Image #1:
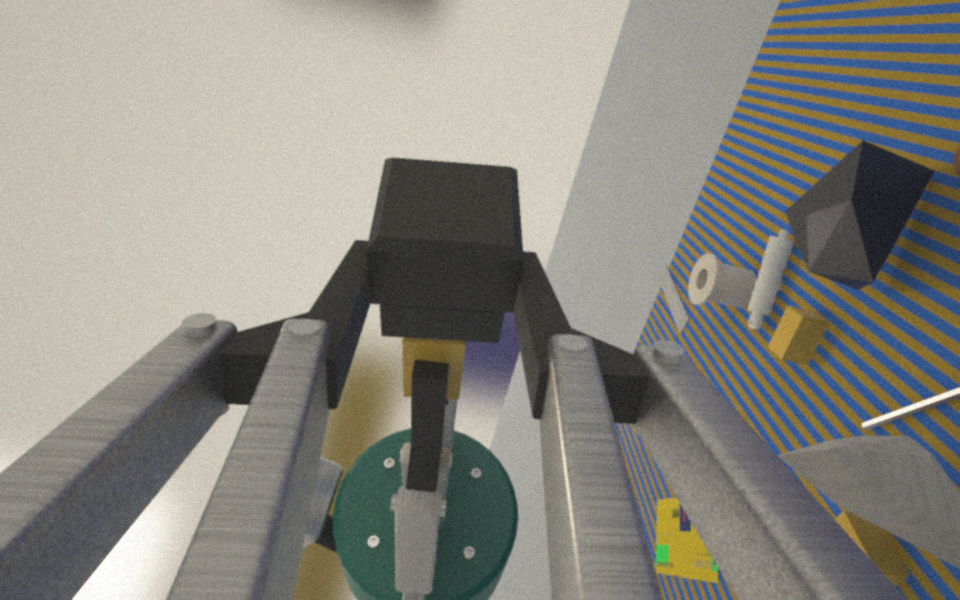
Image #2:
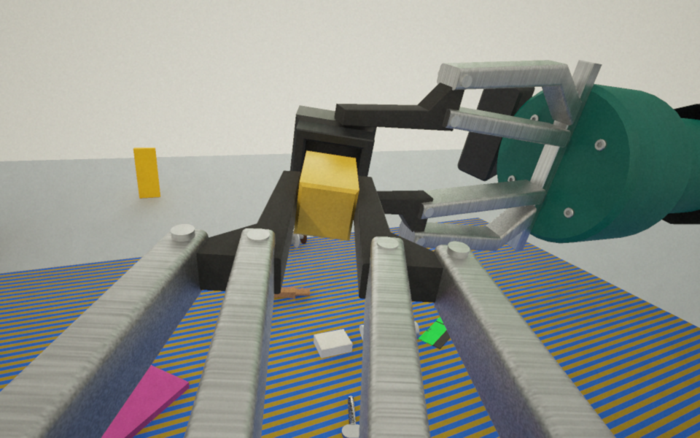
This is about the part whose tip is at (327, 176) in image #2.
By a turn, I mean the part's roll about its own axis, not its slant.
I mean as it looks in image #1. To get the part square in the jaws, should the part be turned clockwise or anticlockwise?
Clockwise
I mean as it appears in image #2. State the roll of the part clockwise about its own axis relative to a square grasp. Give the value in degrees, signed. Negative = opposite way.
4
